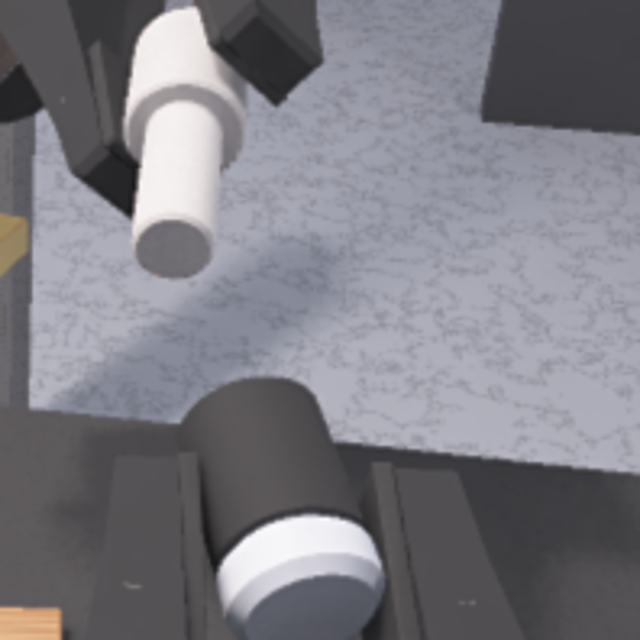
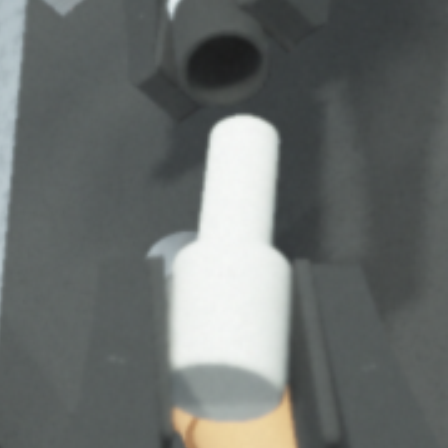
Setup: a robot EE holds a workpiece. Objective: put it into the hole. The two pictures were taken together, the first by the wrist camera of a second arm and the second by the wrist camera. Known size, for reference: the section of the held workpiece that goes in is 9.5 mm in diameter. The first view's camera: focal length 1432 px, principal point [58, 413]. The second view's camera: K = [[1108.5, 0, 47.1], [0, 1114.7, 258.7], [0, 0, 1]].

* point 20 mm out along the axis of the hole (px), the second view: [238, 139]
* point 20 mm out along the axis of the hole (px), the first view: [204, 295]
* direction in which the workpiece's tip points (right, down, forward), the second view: [0.17, -0.79, 0.58]
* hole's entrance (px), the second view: [224, 69]
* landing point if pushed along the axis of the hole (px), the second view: [226, 47]
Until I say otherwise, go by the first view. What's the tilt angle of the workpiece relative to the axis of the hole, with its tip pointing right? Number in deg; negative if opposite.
-14.0
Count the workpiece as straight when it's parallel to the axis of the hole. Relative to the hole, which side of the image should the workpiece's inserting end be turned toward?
Right
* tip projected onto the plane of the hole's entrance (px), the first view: [223, 409]
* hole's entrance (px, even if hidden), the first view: [247, 425]
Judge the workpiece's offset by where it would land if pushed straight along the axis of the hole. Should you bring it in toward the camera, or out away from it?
Out away from it
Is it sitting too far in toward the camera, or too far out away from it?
Too far in toward the camera
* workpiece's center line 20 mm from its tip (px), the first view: [182, 150]
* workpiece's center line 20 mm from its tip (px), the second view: [234, 248]
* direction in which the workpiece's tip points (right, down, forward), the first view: [-0.12, 0.69, -0.71]
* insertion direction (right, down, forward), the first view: [0.15, 0.72, -0.68]
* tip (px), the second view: [244, 137]
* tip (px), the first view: [172, 249]
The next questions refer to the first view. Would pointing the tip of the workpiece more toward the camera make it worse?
Yes
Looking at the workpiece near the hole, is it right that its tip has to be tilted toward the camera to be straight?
No
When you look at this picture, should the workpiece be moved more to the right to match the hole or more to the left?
right
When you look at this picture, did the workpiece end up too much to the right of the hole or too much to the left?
left
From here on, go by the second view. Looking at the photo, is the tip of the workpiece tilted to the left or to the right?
To the right.
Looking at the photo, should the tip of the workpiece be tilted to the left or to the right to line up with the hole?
To the left.
